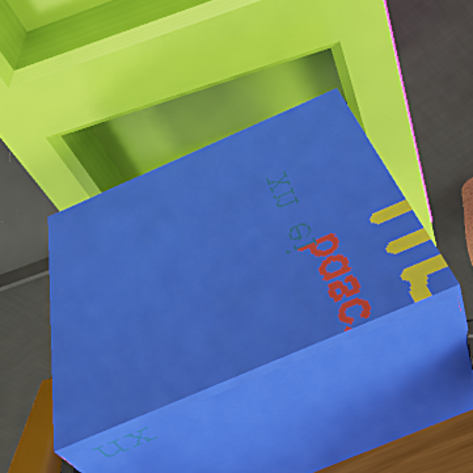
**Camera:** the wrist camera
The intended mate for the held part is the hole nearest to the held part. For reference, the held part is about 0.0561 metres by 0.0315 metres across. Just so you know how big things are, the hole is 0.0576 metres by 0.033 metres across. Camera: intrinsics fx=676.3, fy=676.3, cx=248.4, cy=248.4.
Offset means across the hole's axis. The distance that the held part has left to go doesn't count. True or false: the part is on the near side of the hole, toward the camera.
True

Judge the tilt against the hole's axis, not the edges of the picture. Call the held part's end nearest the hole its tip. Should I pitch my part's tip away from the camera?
No.

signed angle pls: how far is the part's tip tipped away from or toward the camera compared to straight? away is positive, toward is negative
+5°

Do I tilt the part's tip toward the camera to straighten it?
Yes.

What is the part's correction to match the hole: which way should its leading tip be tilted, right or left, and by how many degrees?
Right, 11 degrees
